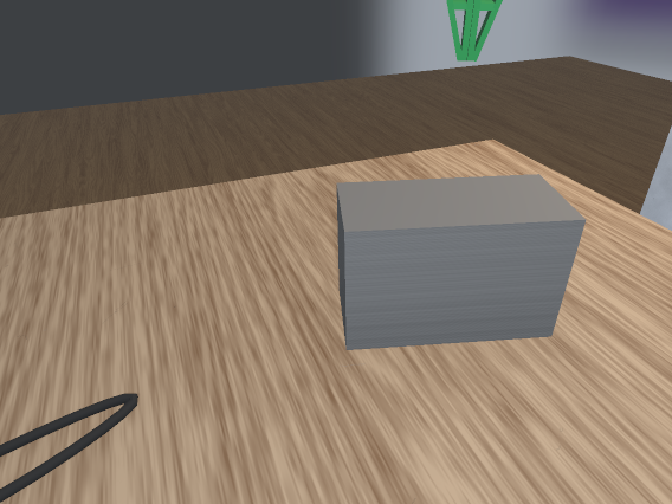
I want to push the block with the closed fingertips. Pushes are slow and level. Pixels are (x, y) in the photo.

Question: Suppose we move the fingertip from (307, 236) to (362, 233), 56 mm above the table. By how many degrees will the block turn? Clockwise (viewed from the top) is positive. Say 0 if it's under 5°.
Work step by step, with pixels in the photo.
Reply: In the photo, it goes mostly right.
The center of mass is at (444, 260). Projected to the push's height, it's at (448, 229).
The push's line passes through the center of mass.
Pushing right, through the center of mass, slides it with almost no turn.
Answer: 0
